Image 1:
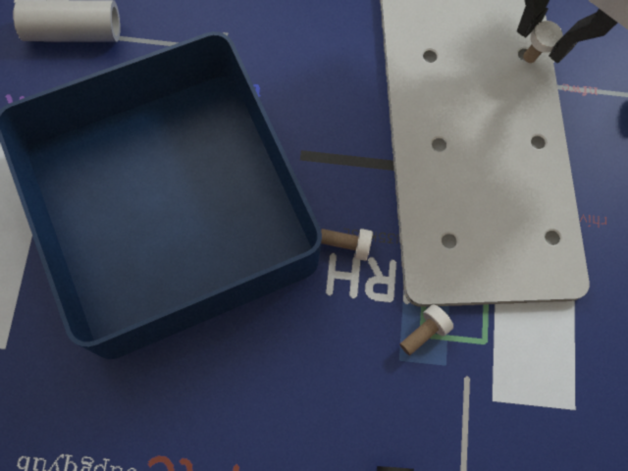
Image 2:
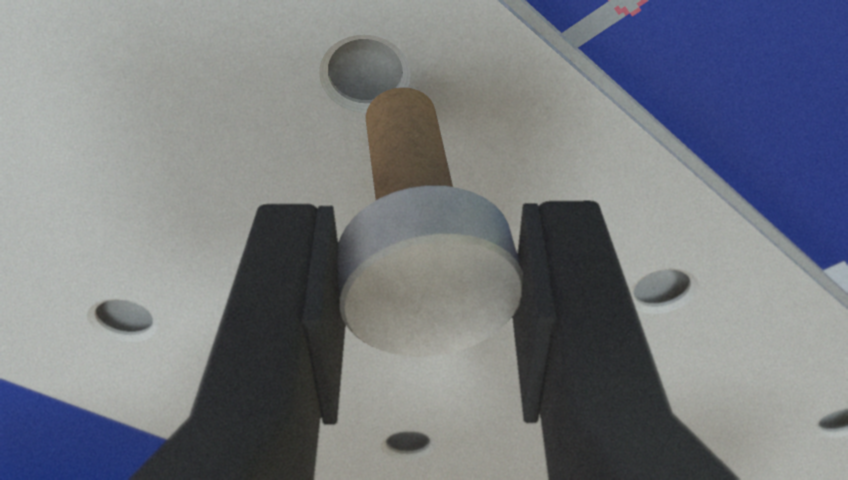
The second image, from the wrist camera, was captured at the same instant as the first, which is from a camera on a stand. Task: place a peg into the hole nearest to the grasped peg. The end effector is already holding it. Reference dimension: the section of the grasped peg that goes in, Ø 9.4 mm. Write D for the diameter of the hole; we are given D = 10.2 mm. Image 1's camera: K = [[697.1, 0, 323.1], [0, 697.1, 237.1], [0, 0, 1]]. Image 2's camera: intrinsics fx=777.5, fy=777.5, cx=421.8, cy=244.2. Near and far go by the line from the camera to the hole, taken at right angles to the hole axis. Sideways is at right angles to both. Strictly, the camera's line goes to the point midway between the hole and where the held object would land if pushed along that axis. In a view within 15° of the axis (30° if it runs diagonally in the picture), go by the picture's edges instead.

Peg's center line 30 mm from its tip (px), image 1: [547, 35]

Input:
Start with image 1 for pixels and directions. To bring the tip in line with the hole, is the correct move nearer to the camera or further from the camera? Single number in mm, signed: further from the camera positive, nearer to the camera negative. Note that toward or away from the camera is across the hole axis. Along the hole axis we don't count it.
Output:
4.2

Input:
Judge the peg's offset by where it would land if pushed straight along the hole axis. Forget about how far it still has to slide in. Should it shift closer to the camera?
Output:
No
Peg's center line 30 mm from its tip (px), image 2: [430, 286]

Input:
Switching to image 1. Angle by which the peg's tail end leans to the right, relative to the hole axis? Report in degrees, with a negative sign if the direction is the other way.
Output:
5.2
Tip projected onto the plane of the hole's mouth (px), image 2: [400, 94]
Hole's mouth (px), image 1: [525, 54]
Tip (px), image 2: [400, 117]
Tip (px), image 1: [529, 57]
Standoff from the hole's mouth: 5.2 mm

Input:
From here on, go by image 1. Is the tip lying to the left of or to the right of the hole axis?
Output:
Right
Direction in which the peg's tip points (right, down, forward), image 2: [-0.13, -0.71, 0.69]
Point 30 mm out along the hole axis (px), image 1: [539, 29]
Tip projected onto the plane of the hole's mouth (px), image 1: [527, 60]
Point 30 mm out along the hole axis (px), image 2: [359, 231]

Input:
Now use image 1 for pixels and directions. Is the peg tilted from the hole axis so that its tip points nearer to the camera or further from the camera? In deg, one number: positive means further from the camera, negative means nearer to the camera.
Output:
1.8
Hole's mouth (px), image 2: [365, 75]

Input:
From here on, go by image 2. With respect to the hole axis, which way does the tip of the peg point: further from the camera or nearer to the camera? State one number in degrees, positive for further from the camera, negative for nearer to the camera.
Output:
-0.3

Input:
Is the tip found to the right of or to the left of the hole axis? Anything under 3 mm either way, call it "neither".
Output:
Right

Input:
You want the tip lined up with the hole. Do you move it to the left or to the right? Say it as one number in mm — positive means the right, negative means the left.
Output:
-4.8
